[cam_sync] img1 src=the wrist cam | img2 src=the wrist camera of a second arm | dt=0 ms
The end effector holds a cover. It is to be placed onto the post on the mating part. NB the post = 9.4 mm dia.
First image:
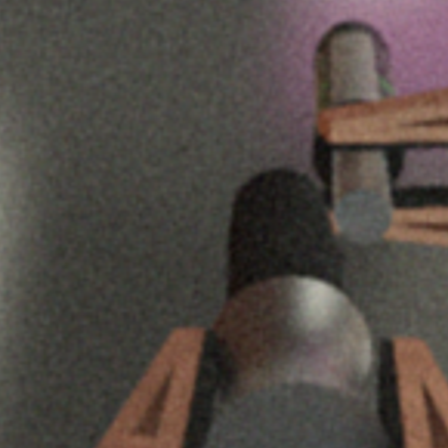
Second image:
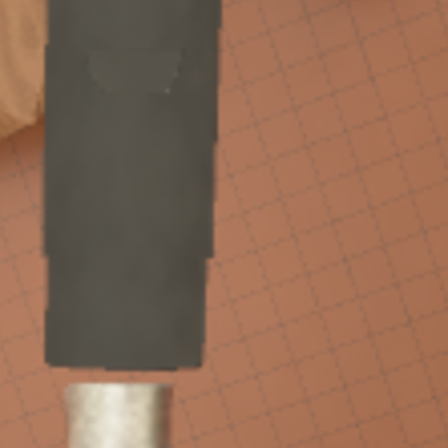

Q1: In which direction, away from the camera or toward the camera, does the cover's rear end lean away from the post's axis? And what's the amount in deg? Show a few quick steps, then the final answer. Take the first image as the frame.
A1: If it were straight, the cover would be seen about 20° from end-on
It's seen about 20° from end-on
Its rear end leans 20 - 20 = 0°
=> 0°
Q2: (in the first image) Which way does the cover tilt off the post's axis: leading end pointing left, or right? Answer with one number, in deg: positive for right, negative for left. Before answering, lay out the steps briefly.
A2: Leading end at (279, 212)
50 mm back along its center line: (288, 343)
If it were straight, that would be at (267, 342)
The difference has a component of 20.9 px right
At about 7.74 px/mm, that's 20.9 / 7.74 = 2.7 mm
Its rear end leans asin(2.7 / 50) = 3° that way, so its leading end points left
=> -3
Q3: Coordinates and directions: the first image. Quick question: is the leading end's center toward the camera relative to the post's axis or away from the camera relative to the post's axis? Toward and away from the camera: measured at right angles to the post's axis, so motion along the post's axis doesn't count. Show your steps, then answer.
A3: The first image: leading end at (279, 212), post at (363, 216)
The second image: leading end at (123, 365), post at (120, 383)
Let g be the gap along the axis, d the offset away from the first image's camera, and s the offset to the right in the first image
s ≈ -13.6 mm
In the first image it looks -1.7 mm out along the axis: 0.34 g + 0.94 d + 0.08 s = -1.7
In the second image it looks 1.8 mm out along the axis: 1.0 g - 0.02 s = 1.8
Solving: g = 1.5 mm, d = -1.2 mm
=> toward
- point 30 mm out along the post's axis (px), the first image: (368, 287)
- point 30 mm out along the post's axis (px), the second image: (129, 41)
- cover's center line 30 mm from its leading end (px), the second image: (132, 46)
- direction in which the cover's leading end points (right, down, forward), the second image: [-0.01, 0.99, 0.17]
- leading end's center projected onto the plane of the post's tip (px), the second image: (123, 381)
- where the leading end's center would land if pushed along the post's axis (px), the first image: (279, 209)
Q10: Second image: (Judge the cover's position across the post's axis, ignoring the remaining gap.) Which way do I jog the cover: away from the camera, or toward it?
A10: toward
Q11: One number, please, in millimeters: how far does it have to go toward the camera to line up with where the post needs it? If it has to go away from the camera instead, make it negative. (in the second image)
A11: +13.7 mm
